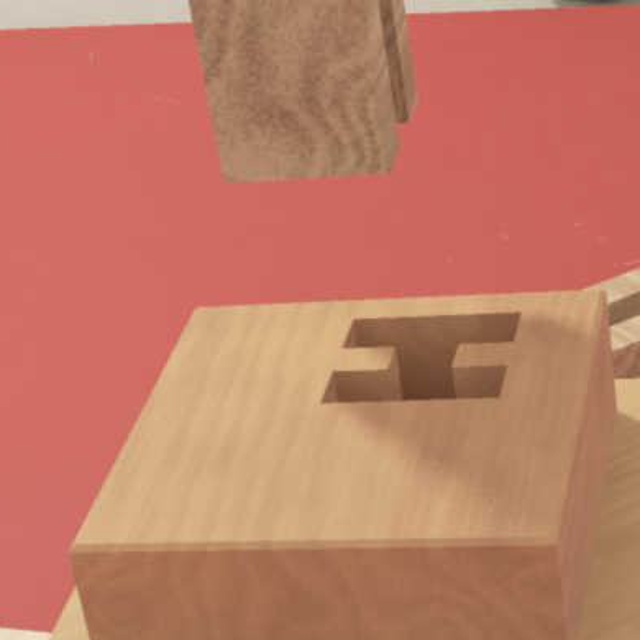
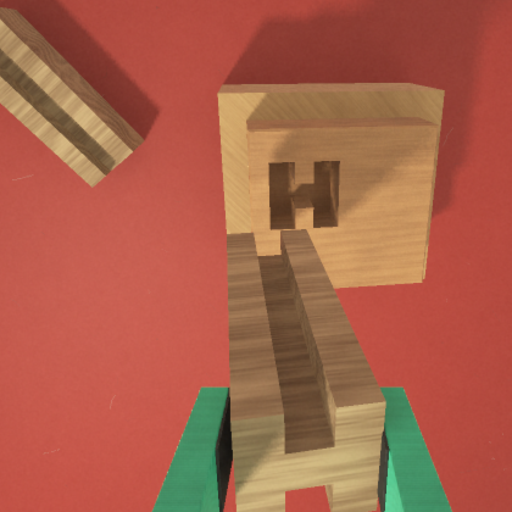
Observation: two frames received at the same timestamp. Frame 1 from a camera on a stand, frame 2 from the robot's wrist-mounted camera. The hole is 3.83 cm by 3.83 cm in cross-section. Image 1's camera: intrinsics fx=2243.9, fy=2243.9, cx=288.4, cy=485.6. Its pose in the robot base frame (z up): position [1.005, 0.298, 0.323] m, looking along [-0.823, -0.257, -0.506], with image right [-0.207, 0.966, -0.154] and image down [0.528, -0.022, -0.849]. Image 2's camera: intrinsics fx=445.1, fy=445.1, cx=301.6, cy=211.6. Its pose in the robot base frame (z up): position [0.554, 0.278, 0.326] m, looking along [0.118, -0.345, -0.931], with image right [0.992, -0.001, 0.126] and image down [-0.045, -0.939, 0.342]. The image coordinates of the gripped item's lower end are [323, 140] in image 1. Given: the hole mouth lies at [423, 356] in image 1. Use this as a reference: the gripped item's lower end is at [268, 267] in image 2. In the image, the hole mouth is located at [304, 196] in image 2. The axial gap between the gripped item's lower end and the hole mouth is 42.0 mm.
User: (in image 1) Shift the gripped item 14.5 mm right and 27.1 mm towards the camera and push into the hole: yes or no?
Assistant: No. Tilt the gripped item's tail end 2° away from the camera, pivoting on its tip. Then make that move, and guide it straight in.
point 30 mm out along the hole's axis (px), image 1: [405, 231]
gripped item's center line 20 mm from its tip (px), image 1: [308, 55]
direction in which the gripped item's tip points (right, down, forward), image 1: [0.16, 0.83, 0.54]
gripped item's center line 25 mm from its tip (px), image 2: [273, 294]
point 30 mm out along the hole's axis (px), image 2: [312, 215]
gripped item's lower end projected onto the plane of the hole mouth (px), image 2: [263, 232]
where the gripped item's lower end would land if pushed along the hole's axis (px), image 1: [350, 311]
